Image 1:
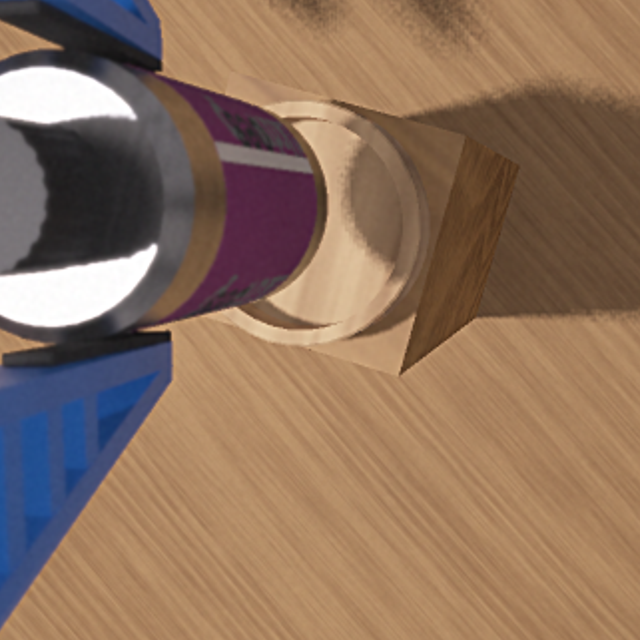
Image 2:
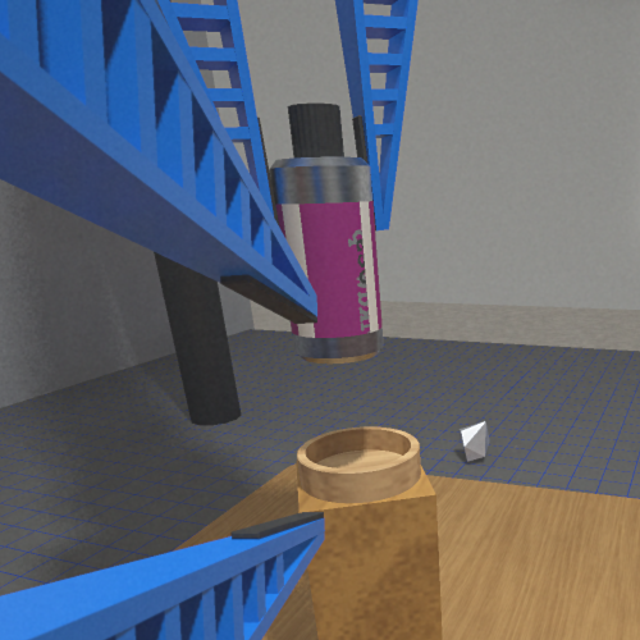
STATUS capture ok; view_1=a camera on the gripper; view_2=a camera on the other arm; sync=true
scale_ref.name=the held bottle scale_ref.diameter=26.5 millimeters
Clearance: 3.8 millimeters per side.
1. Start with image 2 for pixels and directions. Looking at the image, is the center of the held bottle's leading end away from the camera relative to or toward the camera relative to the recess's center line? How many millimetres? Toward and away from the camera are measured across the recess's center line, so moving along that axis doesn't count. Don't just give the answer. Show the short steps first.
Image 2: leading end at (340, 354), recess at (358, 447)
Image 1: leading end at (235, 204), recess at (298, 224)
Let g be the gap along the axis, d the offset away from image 2's camera, and s the offset to the right in image 2
s ≈ -2.7 mm
In image 2 it looks 28.3 mm out along the axis: 0.93 g + 0.36 d = 28.3
In image 1 it looks 8.2 mm out along the axis: 0.27 g - 0.9 d + 0.35 s = 8.2
Solving: g = 30.8 mm, d = -0.9 mm
=> 0.9 mm toward
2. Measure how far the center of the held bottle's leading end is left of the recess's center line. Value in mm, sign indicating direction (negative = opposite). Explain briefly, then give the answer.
Leading end at (340, 354), recess at (358, 447)
Gap along the axis ≈ 30.8 mm
Pushed straight in, it lands at (350, 449)
Its miss has a component of 8.5 px left
Scale that way ≈ 3.11 px/mm
Offset = 8.5 / 3.11 = 2.7 mm
=> 2.7
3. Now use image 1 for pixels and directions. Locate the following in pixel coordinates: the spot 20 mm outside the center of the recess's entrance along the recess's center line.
(260, 225)
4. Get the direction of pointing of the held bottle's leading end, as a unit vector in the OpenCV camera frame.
[0.18, -0.10, 0.98]
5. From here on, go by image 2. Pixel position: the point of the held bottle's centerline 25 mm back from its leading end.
(330, 266)
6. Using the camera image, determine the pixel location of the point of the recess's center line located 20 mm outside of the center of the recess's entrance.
(352, 387)
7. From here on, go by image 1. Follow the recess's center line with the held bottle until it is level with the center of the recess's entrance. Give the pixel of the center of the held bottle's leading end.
(297, 206)
